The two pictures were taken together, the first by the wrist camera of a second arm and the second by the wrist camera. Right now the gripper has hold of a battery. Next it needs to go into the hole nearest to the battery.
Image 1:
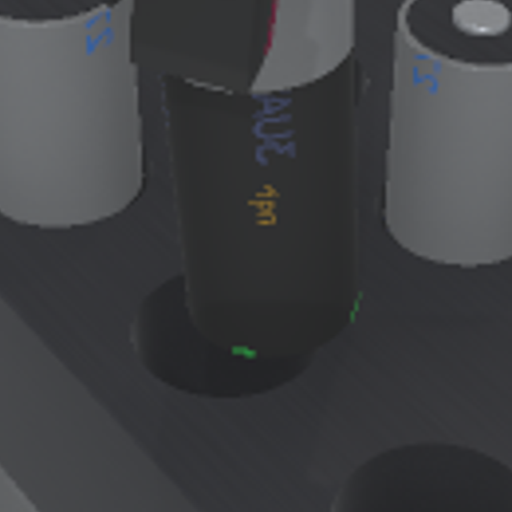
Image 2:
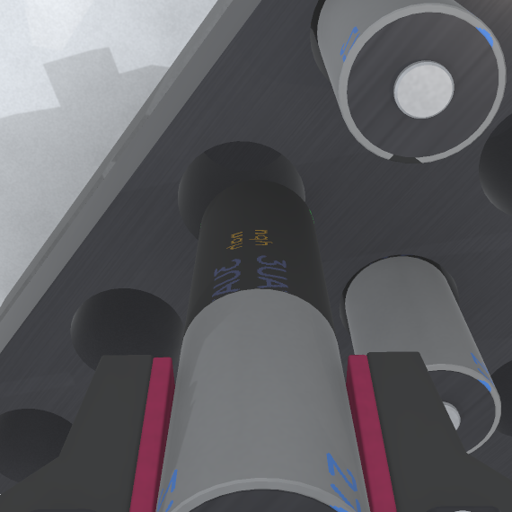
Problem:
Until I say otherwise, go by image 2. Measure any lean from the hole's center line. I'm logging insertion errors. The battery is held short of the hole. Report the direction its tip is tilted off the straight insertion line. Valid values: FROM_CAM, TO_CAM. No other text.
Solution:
FROM_CAM

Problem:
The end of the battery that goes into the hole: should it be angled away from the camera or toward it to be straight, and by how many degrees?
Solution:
Toward the camera, 3°

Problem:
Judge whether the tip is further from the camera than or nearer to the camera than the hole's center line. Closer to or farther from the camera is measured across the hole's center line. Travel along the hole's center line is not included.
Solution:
further
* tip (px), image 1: [274, 299]
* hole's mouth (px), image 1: [229, 327]
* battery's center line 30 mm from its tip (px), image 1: [259, 99]
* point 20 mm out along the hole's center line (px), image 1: [226, 202]
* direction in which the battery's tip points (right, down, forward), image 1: [-0.03, 0.79, 0.62]
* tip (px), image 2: [257, 232]
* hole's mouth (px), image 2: [241, 200]
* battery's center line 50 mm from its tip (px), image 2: [260, 419]
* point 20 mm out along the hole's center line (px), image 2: [239, 257]
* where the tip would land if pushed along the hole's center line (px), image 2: [257, 223]
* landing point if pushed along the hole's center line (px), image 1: [274, 319]

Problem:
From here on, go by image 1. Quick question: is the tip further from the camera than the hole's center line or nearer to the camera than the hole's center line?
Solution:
further
